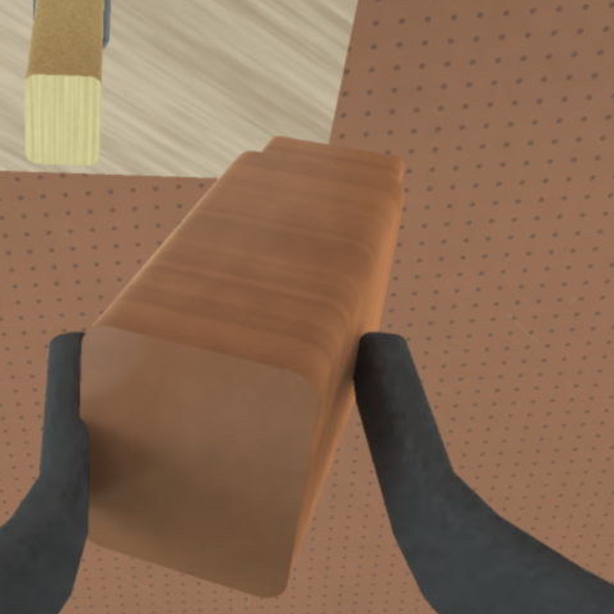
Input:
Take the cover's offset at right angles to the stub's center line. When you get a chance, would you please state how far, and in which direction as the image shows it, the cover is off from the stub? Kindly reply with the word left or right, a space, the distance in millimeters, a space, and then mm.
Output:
right 30.8 mm
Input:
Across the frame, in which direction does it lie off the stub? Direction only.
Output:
right
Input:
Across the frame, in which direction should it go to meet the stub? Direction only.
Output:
left
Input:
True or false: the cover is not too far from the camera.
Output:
False
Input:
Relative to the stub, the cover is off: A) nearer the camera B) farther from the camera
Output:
B
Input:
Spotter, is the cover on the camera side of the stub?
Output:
No
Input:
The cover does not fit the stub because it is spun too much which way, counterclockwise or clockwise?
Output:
counterclockwise
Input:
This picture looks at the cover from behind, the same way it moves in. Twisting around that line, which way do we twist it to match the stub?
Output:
Clockwise.
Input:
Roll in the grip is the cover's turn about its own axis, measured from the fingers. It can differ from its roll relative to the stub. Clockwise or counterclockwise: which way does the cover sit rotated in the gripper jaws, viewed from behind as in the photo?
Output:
Clockwise
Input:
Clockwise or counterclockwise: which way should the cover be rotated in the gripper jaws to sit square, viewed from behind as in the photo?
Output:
Counterclockwise
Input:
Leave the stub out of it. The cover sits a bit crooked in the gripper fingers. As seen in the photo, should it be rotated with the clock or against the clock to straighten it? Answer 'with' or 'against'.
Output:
against
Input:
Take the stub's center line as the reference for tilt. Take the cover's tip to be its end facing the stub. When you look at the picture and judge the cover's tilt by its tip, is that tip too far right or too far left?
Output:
The tip is too far right.
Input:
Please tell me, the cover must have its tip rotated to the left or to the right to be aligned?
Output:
To the left.
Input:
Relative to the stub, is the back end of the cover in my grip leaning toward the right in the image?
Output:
No
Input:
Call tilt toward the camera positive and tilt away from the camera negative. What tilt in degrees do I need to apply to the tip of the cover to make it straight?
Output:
+14°
